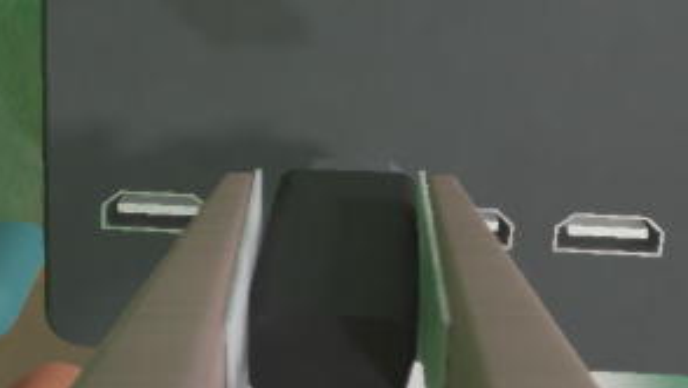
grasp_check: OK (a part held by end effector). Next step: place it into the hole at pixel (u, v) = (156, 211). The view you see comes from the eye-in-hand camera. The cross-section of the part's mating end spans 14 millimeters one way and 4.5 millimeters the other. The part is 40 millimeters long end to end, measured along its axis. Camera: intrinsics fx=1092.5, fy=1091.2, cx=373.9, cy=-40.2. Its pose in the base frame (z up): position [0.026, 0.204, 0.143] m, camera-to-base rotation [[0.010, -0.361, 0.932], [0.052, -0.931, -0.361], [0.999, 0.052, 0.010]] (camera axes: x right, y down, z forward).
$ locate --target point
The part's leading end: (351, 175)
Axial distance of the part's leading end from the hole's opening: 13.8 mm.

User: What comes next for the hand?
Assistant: Move the part 24 mm to the left and 18 mm away from the viewer. Then guide it straight in.
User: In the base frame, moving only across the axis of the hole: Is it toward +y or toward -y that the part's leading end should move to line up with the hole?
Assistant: -y
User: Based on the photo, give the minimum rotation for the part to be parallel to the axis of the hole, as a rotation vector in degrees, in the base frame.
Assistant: [0, 2, -1]
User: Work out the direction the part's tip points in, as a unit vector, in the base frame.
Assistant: [0.99, -0.14, 0.03]
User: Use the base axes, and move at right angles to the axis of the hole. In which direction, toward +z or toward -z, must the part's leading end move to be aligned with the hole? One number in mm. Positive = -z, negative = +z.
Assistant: 27
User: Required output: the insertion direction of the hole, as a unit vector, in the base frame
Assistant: [0.99, -0.15, 0.00]
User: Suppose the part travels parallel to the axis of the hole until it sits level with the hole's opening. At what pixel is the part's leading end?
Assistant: (354, 135)
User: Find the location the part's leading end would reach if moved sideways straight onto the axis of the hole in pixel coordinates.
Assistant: (135, 259)
